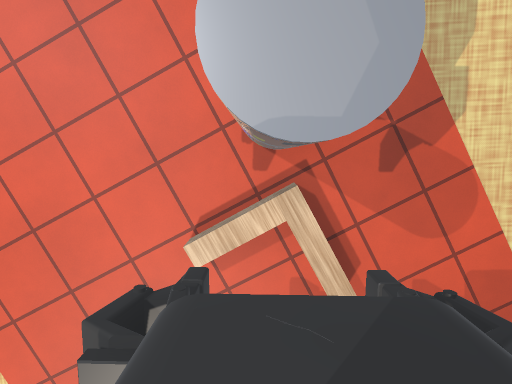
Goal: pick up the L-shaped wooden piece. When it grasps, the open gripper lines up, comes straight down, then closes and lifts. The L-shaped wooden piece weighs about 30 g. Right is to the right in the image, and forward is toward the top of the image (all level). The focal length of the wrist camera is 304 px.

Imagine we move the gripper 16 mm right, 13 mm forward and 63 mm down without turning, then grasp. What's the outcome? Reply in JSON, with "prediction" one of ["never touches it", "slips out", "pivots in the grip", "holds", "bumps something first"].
{"prediction": "bumps something first"}
